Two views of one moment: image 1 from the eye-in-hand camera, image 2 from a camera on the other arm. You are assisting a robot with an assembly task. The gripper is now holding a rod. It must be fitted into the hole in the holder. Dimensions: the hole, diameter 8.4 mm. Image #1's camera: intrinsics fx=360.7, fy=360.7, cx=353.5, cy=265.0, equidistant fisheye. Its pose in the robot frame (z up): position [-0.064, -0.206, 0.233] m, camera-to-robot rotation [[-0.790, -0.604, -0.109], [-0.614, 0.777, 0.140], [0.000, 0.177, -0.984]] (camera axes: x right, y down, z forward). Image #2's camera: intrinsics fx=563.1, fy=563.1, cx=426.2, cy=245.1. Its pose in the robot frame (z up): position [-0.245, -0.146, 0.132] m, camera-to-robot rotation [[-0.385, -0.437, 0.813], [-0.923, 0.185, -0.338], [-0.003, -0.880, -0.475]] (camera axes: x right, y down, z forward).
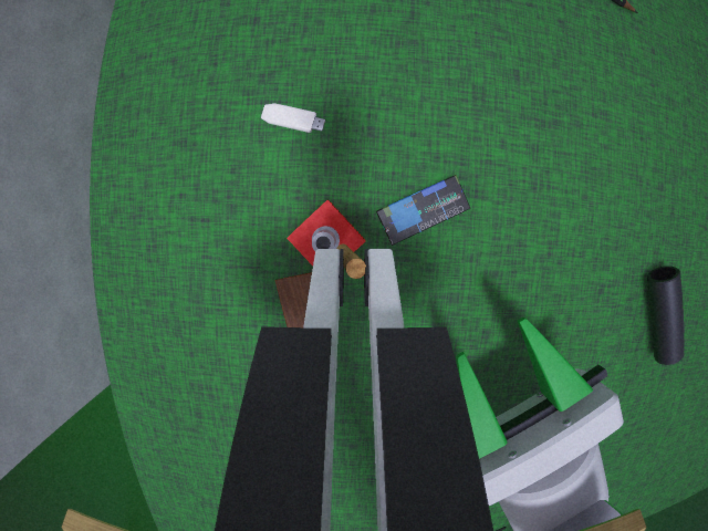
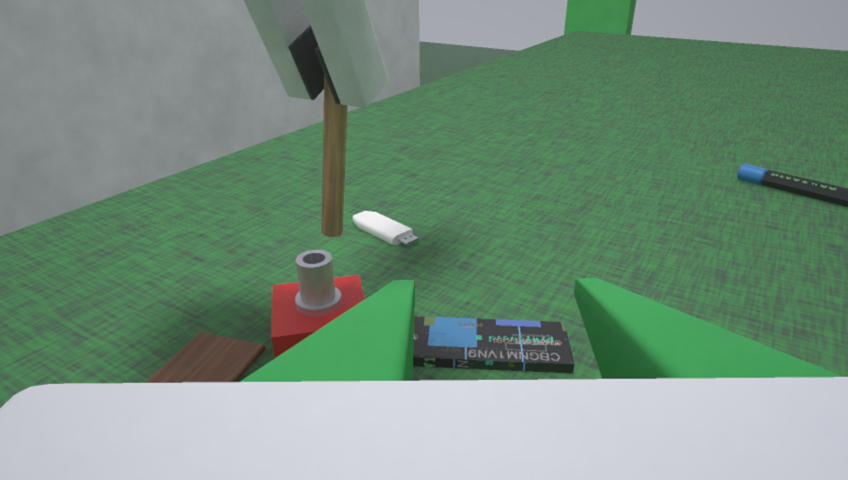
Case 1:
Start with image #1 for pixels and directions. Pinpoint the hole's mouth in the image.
[323, 243]
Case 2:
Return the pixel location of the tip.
[342, 250]
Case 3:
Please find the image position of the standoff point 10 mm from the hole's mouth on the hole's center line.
[321, 245]
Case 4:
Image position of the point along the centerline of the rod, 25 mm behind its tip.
[346, 256]
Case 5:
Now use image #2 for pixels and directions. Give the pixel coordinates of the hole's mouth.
[313, 258]
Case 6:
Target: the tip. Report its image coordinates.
[332, 232]
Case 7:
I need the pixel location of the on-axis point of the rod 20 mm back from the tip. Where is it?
[333, 177]
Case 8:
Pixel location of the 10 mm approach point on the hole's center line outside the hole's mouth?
[311, 233]
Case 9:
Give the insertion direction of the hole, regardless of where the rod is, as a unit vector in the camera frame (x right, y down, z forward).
[0.00, 0.88, 0.47]
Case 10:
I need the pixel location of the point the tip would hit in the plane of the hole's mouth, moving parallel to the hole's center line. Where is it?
[335, 268]
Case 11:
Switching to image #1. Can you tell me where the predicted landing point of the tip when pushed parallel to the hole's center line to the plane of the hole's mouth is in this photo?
[343, 247]
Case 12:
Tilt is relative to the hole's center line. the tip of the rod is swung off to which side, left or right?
left
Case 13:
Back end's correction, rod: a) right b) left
b
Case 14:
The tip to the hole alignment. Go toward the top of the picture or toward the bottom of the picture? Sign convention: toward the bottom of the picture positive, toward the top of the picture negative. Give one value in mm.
-2.2
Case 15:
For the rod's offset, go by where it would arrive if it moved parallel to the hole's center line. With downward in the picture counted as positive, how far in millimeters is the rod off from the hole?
+2.2 mm
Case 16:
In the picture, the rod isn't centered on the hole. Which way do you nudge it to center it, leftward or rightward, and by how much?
Leftward, 11.5 mm
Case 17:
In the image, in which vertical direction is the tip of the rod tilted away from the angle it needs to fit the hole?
Down
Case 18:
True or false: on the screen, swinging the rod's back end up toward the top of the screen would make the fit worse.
True
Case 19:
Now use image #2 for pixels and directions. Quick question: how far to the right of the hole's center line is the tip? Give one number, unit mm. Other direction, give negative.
7.2
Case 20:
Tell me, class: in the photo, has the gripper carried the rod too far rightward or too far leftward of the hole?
It has carried it too far rightward.
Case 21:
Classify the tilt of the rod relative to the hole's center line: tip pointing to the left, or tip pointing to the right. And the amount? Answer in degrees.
5.9° left
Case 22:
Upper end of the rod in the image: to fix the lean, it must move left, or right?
left
